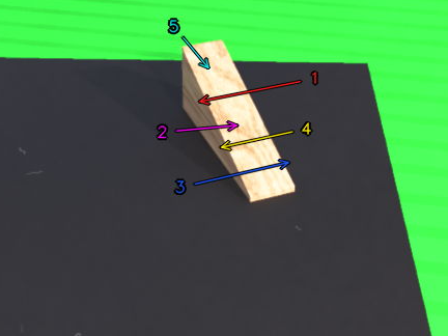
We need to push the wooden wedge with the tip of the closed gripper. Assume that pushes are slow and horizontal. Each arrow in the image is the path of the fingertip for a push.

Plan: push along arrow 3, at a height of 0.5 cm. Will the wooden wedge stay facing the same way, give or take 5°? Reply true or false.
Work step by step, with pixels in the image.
The push goes from (194, 184) to (288, 162).
In the image, it goes mostly right.
The center of mass is at (224, 112). Projected to the push's height, it's at (224, 126).
The push's line passes below the center of mass.
Pushing right, below the center of mass, turns it counterclockwise.
Answer: false
